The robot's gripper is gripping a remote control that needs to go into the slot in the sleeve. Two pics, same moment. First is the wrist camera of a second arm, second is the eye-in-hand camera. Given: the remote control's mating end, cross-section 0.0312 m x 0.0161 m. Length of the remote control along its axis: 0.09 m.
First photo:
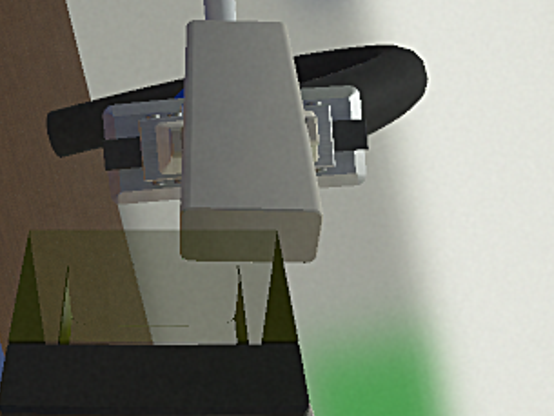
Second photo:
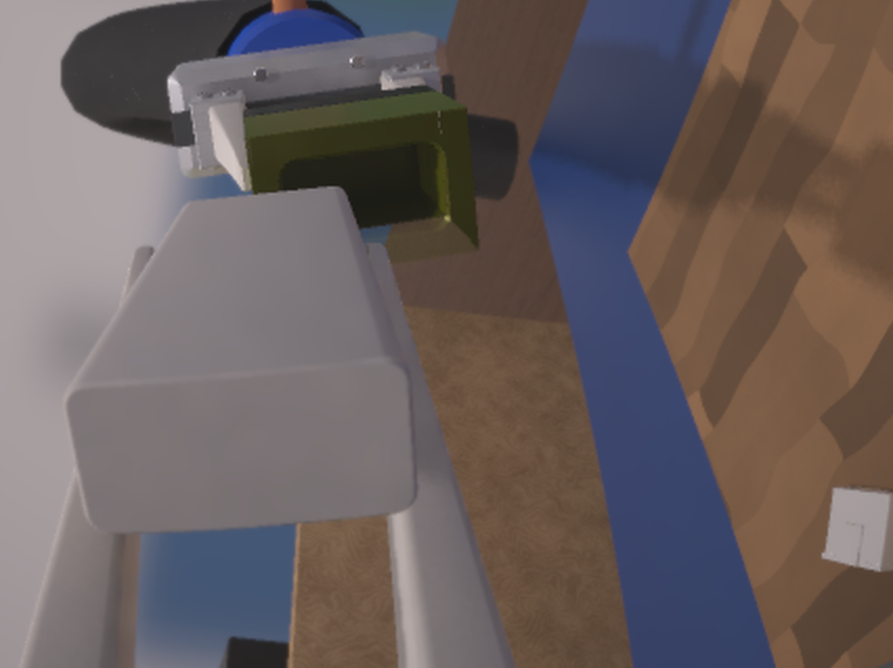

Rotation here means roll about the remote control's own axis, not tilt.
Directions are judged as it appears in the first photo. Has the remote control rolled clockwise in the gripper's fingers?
Yes
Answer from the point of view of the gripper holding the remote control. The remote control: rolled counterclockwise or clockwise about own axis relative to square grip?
Counterclockwise
